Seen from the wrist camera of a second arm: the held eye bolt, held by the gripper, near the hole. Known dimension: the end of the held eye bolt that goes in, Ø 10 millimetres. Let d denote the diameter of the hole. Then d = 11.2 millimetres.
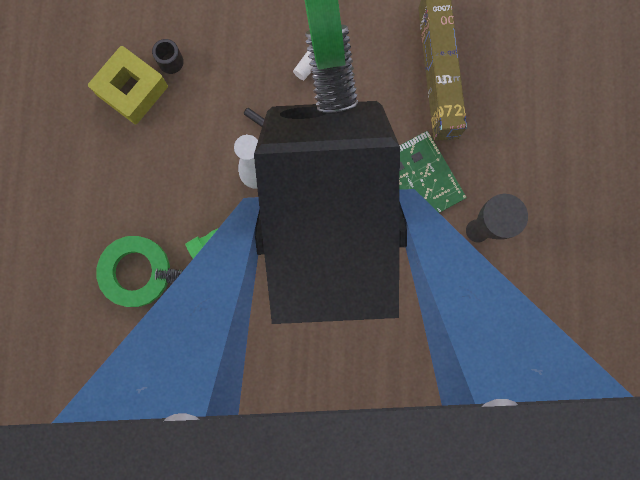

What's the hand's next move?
Swing the held eye bolt's back end 6 degrees to the right and 4 degrees further from the camera, pivoting on its tip. Move the held eye bolt 8 mm to the left and 1 mm nearer to the camera. Then slide it straight in.
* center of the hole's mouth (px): [303, 112]
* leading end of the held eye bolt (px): [337, 106]
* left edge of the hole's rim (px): [279, 114]
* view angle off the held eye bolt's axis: 72 degrees
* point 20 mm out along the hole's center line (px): [297, 21]
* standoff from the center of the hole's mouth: 1 mm
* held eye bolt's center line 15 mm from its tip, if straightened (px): [334, 39]
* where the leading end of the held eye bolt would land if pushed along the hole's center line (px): [337, 109]
